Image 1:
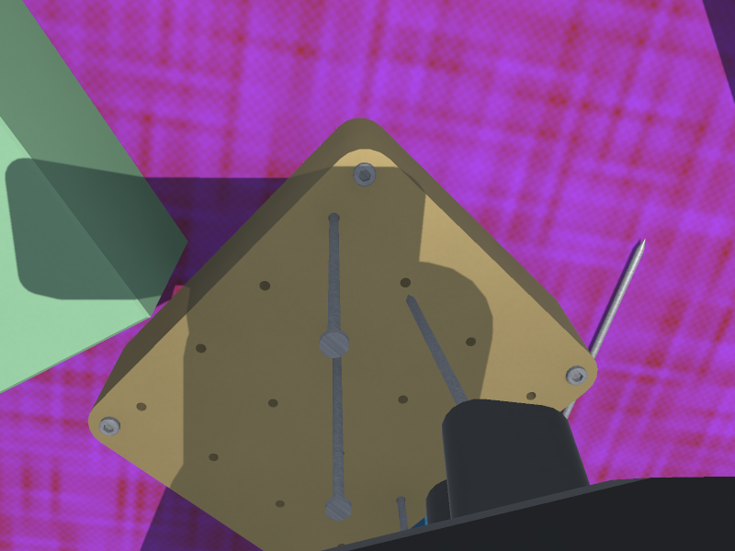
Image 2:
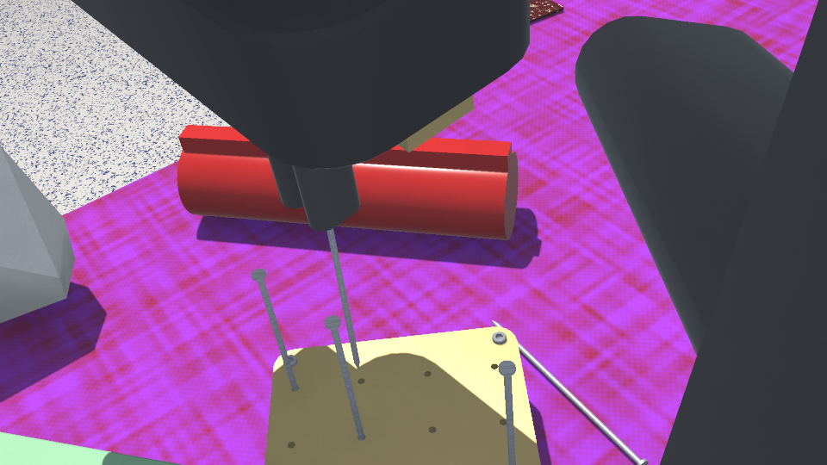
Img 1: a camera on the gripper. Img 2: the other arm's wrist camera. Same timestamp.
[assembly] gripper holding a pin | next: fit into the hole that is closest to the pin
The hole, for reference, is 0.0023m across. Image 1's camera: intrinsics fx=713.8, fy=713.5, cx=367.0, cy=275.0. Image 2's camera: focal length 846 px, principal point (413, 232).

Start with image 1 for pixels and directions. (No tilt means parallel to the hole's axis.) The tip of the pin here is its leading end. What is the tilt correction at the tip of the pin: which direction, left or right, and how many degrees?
Right, 6°

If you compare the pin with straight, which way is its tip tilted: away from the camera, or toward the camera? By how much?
Away from the camera, 4 degrees

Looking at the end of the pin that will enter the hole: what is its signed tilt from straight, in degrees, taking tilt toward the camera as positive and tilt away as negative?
-4°

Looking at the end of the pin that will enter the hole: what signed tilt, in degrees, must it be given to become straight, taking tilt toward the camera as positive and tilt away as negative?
4°
